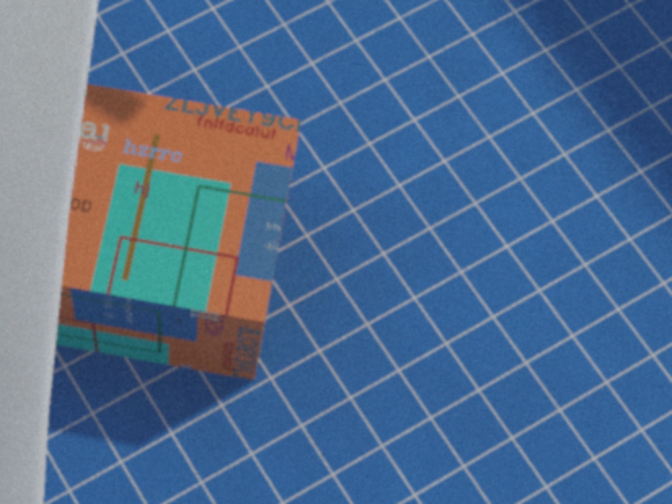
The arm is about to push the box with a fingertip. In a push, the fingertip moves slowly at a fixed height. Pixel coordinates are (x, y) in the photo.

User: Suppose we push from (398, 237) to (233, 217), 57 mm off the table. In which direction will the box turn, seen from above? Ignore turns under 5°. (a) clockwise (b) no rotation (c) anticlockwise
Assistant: b
